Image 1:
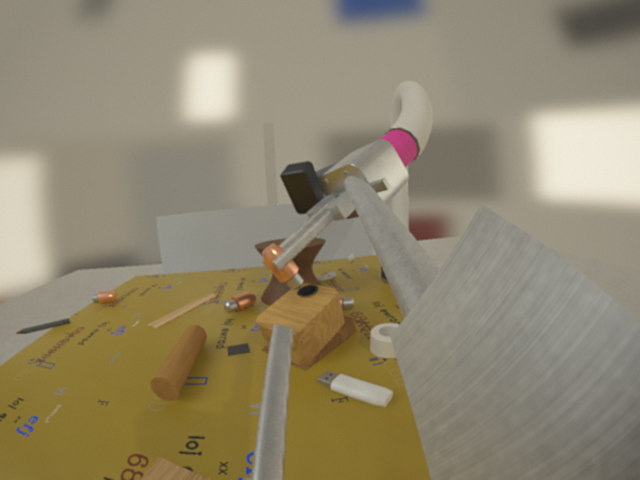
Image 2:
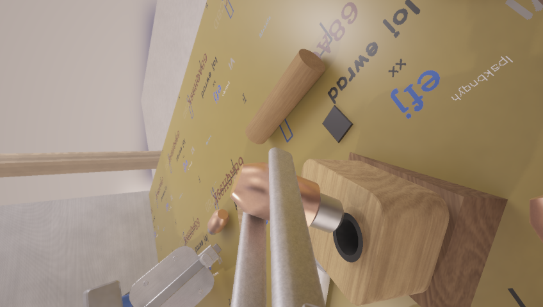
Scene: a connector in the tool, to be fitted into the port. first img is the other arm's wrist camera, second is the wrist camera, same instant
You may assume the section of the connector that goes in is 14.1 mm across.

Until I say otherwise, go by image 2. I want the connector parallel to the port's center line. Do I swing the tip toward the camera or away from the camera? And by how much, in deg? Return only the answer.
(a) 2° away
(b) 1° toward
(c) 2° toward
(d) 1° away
a

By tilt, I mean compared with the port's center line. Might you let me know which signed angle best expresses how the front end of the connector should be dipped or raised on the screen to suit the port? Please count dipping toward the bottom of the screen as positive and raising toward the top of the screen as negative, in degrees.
-21°

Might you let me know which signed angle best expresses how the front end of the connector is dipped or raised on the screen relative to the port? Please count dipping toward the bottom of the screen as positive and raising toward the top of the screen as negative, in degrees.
+21°
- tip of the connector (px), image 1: (298, 286)
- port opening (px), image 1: (307, 290)
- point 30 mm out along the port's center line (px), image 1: (299, 261)
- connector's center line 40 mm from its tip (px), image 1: (271, 252)
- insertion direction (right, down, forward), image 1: [0.22, 0.91, 0.35]
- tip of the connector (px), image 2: (337, 217)
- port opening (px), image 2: (346, 236)
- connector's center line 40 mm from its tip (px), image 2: (246, 184)
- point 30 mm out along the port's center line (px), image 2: (280, 242)
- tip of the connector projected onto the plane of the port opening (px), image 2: (346, 216)
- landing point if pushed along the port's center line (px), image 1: (299, 290)
